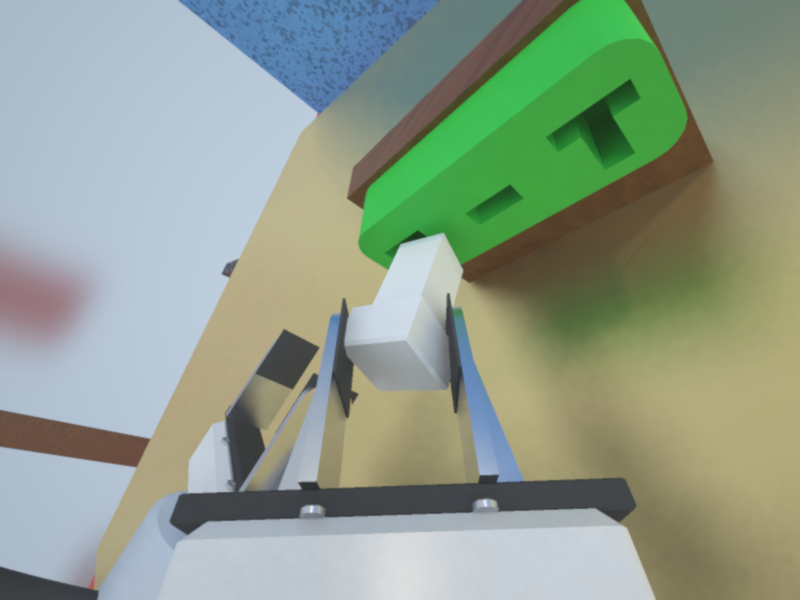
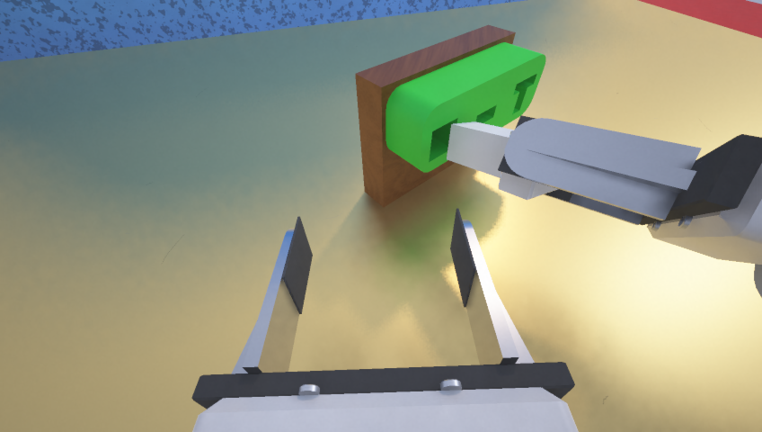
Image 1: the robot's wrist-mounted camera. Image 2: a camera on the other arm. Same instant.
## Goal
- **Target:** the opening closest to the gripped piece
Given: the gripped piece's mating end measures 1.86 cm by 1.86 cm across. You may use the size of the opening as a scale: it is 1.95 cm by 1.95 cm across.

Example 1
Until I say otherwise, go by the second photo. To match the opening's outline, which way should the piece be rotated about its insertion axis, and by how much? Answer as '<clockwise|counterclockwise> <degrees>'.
counterclockwise 16
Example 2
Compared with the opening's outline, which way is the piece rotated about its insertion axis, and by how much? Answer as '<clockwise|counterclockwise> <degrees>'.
clockwise 16
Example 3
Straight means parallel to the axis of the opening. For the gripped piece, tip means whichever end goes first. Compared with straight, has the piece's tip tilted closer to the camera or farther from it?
Farther from the camera.
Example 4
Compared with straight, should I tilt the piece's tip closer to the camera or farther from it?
Closer to the camera.
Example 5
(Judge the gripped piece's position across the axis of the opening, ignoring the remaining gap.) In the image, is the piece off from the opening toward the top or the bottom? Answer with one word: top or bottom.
top
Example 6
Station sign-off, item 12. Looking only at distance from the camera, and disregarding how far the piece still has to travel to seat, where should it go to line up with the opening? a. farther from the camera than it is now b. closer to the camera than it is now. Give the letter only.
b
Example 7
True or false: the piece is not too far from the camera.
False
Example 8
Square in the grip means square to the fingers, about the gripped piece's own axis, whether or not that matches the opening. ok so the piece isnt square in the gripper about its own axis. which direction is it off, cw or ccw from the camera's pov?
ccw
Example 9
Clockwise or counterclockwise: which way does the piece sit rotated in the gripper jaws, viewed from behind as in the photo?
Counterclockwise
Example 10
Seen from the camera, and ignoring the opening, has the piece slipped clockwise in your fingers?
No
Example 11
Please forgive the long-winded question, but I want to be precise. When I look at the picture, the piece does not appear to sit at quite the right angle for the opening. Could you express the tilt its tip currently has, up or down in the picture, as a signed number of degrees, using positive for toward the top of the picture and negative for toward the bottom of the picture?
-10°
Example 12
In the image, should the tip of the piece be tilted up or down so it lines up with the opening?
up
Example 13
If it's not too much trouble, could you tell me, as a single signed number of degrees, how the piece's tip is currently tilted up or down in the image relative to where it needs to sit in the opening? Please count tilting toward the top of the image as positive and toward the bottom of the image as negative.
-10°
